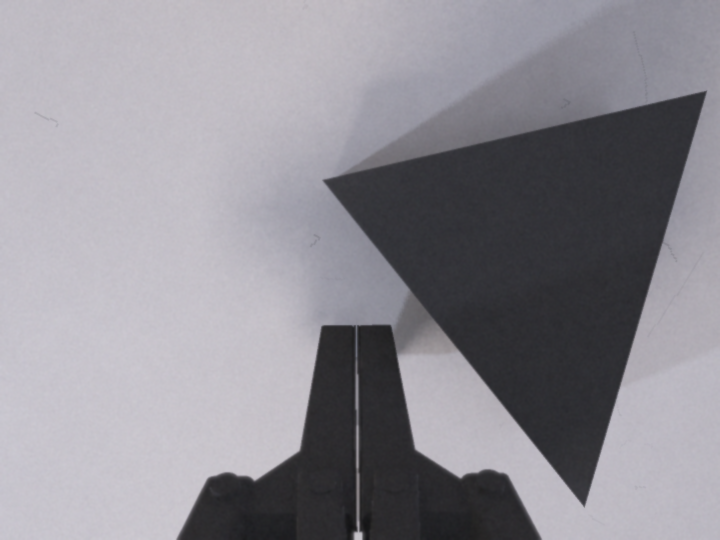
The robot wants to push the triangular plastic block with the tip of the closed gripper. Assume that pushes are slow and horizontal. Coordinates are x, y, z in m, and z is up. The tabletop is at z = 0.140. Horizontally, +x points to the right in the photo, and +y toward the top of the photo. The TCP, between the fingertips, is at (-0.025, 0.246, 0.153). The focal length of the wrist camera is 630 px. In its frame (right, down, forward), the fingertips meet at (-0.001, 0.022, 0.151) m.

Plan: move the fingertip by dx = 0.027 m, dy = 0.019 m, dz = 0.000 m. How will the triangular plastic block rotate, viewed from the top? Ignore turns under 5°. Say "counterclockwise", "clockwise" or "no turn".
no turn

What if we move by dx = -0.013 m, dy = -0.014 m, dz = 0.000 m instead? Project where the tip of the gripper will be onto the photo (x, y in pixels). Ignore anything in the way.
(302, 418)
